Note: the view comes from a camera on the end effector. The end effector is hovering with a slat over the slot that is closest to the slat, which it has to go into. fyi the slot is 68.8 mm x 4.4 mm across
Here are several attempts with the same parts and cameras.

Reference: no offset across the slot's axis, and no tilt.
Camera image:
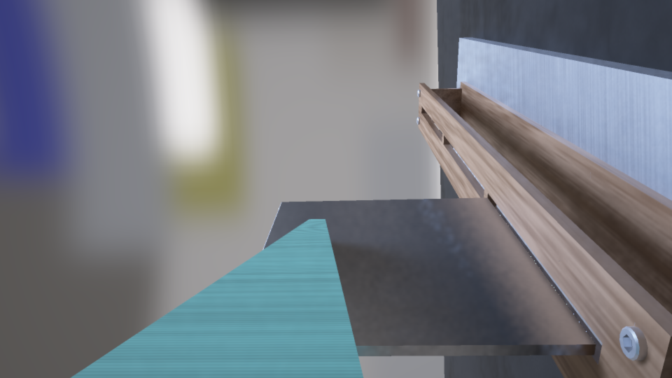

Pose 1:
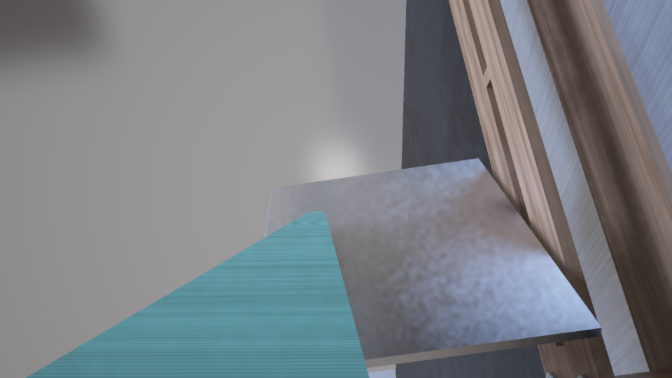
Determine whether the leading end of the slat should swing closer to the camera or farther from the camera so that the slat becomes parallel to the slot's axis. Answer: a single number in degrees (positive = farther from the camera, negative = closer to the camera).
1
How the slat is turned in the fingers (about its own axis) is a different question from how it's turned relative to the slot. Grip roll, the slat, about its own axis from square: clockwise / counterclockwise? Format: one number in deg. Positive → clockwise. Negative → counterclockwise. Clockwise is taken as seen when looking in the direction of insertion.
10
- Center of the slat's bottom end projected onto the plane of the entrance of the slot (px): [533, 222]

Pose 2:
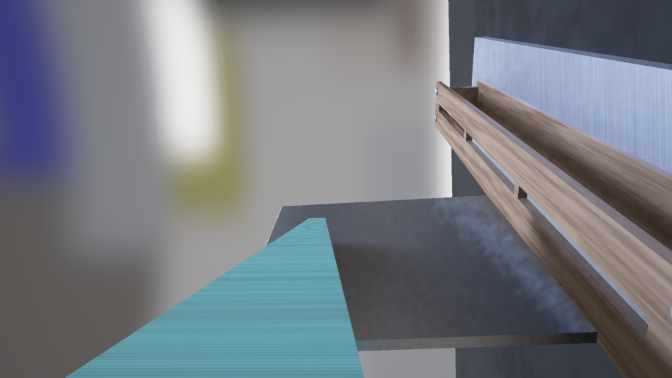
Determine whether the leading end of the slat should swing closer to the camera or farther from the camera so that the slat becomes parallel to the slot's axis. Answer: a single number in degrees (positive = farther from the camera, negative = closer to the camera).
1
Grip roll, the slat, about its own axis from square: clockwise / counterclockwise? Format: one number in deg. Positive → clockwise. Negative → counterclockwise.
-1
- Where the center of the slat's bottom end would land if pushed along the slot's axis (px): [578, 246]

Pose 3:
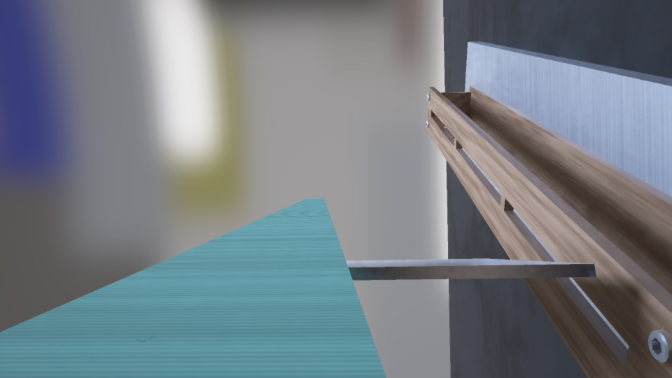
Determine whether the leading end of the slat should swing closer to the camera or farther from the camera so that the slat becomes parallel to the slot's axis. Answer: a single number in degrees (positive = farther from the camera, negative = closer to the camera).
0
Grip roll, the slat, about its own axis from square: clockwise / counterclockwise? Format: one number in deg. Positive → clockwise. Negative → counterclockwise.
-28
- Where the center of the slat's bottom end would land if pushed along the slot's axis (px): [552, 264]

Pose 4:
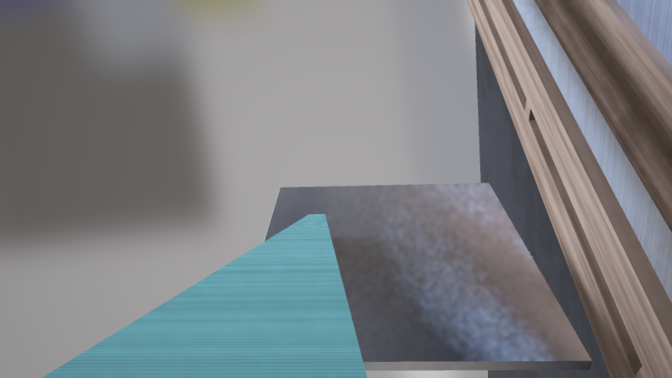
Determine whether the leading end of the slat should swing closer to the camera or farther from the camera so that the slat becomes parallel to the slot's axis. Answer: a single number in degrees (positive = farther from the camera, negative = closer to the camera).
-7
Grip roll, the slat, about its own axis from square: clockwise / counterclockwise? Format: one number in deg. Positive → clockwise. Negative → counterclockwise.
7
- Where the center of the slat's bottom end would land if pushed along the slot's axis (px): [567, 247]

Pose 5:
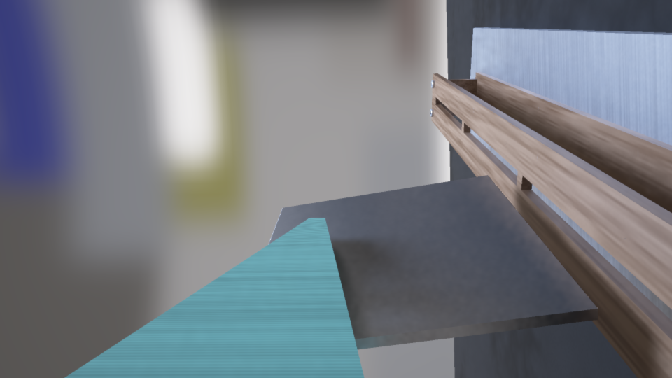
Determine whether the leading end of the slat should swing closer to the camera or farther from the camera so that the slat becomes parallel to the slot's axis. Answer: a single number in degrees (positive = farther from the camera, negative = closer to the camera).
4
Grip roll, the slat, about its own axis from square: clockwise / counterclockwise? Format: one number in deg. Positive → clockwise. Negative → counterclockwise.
0
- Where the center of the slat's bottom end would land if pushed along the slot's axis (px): [561, 225]

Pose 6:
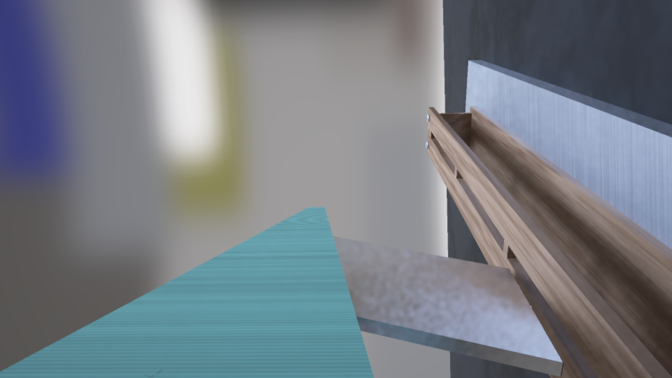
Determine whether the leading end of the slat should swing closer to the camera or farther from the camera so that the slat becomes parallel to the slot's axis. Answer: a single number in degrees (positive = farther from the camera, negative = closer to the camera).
8
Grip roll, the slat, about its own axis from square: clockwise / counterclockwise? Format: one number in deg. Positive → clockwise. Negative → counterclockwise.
-18
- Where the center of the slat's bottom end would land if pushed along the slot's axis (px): [565, 304]

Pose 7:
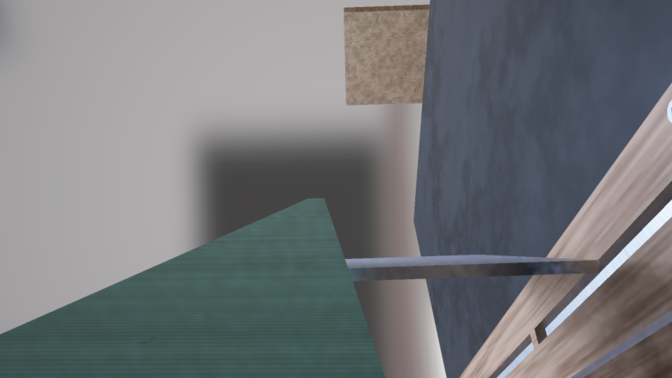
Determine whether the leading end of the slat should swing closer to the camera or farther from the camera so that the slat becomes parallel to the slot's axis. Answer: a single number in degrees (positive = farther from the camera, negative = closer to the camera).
-2
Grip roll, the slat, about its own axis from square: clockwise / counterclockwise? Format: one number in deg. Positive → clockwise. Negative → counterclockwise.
-28
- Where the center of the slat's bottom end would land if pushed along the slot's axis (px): [556, 260]
